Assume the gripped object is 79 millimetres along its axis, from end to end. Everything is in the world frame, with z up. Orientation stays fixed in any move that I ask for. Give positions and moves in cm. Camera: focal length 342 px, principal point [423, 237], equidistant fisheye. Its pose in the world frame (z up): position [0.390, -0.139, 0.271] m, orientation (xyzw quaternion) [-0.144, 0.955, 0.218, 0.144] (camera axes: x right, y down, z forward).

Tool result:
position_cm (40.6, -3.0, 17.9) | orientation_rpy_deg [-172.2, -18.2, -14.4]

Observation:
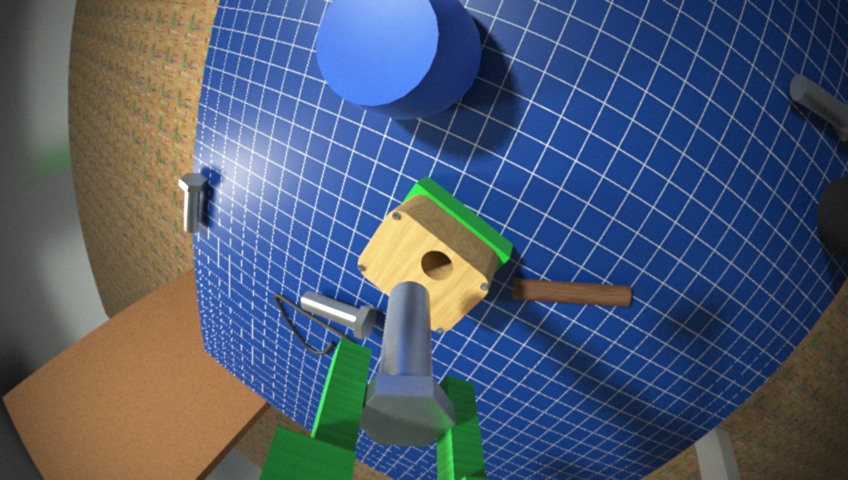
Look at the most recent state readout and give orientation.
[-172.2, -18.2, -14.4]

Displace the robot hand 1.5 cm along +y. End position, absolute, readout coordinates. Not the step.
(40.6, -1.5, 17.9)
